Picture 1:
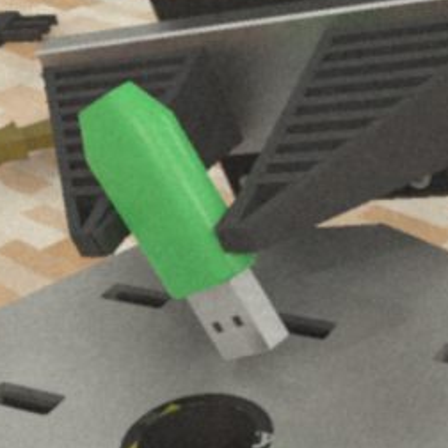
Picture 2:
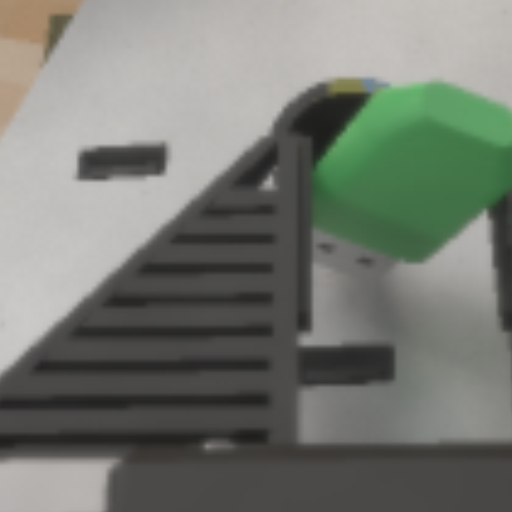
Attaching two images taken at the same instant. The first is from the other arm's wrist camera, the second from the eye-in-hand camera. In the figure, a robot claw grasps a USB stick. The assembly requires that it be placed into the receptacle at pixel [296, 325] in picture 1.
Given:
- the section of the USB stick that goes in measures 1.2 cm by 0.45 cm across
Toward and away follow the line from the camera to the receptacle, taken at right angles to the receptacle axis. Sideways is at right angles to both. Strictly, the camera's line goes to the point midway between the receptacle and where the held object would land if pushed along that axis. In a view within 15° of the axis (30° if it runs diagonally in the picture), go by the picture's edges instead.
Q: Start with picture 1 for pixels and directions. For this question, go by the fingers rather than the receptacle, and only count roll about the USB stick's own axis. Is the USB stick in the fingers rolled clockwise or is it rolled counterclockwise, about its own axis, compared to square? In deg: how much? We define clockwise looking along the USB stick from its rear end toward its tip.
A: 14° clockwise
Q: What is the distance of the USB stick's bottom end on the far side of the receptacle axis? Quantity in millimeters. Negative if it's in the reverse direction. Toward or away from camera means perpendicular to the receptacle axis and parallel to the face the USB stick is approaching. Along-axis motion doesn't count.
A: -11.3
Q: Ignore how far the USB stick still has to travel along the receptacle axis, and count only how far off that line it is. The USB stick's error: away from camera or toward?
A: Toward the camera.
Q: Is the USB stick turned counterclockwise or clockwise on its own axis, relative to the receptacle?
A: clockwise
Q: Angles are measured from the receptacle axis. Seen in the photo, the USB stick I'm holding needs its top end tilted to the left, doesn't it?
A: No
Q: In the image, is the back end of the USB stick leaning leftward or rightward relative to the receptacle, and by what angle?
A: Leftward, 21°
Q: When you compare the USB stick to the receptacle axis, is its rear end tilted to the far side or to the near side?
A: far side
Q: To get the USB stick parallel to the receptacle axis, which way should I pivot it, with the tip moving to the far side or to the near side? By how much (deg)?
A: 20° to the far side
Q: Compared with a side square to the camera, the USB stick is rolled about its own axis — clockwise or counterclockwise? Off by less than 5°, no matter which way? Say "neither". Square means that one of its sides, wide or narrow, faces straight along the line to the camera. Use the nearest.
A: counterclockwise
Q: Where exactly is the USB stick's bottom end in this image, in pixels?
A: [257, 348]
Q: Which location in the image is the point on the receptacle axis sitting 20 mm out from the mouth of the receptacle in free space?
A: [280, 213]
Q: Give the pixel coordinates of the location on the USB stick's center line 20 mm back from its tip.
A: [186, 232]
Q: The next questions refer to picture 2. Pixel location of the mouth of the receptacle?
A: [342, 364]
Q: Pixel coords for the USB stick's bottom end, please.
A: [334, 254]
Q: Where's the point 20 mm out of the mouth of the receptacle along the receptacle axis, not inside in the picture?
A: [313, 298]
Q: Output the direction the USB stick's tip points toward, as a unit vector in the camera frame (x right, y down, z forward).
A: [-0.34, 0.40, 0.85]
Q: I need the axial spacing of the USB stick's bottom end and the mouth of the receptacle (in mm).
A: 4.0
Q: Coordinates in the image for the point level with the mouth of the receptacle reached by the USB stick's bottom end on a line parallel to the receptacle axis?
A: [340, 268]
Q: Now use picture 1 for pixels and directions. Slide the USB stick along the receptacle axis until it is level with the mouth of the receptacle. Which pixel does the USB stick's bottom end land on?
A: [260, 370]
